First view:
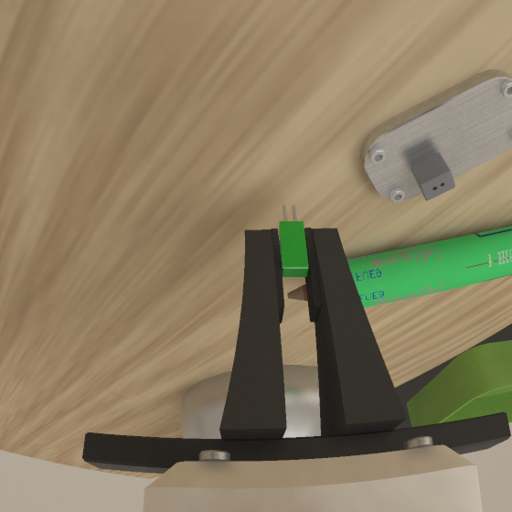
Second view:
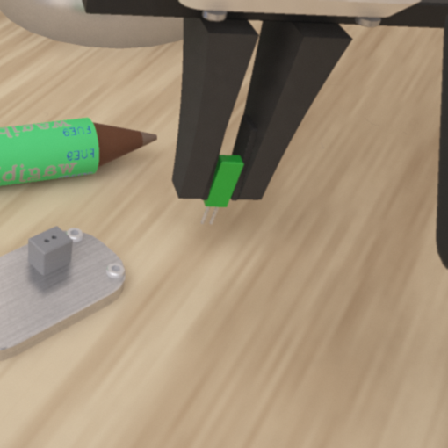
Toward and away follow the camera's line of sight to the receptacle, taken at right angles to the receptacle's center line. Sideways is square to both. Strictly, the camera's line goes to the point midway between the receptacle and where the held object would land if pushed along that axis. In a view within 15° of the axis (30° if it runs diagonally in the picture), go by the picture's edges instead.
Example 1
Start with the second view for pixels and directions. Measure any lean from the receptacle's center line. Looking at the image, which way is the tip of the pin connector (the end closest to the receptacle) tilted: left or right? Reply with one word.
left
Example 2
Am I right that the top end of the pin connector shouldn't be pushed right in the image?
Yes
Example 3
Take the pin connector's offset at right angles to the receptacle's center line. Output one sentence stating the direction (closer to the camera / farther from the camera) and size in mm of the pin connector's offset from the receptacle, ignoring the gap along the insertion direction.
The pin connector is 14.4 mm farther from the camera.
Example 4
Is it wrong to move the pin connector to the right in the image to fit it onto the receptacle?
Yes
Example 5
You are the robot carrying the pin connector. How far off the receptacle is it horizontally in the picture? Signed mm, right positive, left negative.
+42.0 mm
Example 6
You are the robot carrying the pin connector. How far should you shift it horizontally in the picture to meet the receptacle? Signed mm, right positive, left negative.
-42.0 mm
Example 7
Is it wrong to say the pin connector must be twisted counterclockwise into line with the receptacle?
No
